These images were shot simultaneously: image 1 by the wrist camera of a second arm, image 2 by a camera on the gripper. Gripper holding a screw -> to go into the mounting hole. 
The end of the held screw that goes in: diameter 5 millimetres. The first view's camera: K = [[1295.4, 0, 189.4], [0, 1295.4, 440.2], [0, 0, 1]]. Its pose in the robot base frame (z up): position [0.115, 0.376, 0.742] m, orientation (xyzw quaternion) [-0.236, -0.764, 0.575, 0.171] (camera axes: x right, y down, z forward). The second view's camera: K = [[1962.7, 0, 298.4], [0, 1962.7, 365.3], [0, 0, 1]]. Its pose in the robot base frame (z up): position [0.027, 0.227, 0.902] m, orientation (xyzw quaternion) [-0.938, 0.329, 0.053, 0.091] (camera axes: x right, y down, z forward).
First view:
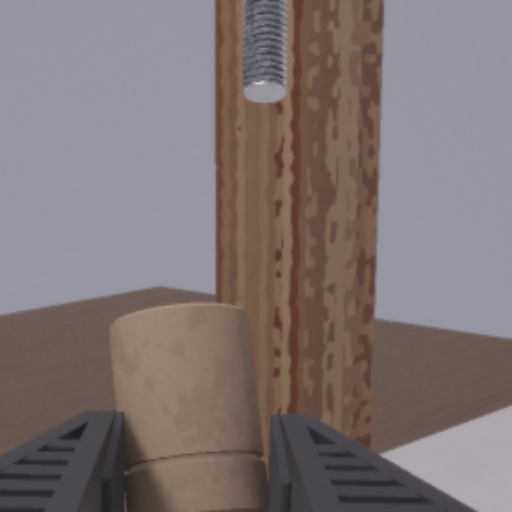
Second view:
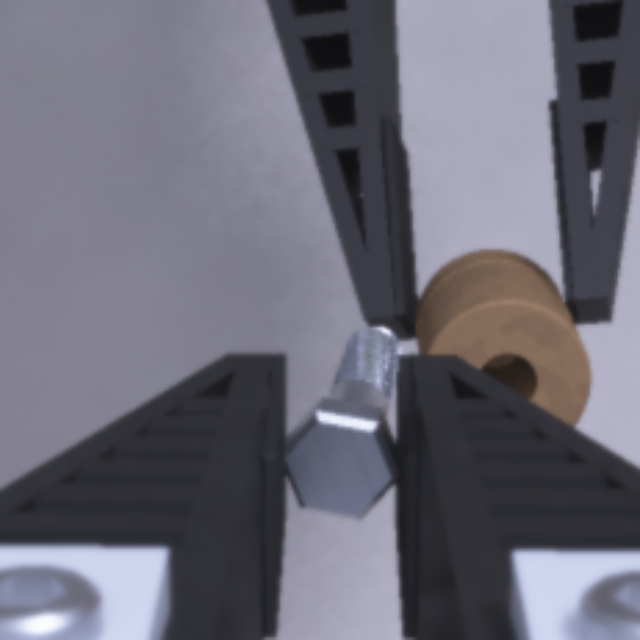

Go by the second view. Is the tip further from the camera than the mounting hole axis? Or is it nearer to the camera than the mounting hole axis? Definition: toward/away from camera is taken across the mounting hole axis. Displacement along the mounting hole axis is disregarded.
Nearer
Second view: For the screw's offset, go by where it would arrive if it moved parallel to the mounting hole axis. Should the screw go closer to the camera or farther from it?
Farther
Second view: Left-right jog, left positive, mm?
-11.3 mm
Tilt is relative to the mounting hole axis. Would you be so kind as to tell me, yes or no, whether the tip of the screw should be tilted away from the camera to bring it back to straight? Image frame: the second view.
Yes
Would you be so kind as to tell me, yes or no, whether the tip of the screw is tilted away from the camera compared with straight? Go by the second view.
No
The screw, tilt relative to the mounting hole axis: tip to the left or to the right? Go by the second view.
Right
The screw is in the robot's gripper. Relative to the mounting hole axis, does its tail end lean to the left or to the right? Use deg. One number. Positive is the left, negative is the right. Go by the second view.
7
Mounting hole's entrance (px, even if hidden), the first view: (178, 320)
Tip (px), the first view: (264, 93)
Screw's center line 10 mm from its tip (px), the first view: (265, 10)
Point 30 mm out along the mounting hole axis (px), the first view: (152, 75)
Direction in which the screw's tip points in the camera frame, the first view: [-0.02, 0.98, -0.19]
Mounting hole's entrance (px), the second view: (507, 382)
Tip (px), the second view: (374, 352)
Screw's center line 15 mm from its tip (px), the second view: (354, 415)
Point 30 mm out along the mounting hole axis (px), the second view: (536, 484)
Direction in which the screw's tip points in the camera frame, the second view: [0.14, -0.33, 0.93]
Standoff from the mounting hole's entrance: 22.0 mm
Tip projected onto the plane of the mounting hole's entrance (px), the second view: (370, 292)
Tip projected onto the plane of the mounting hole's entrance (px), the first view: (287, 286)
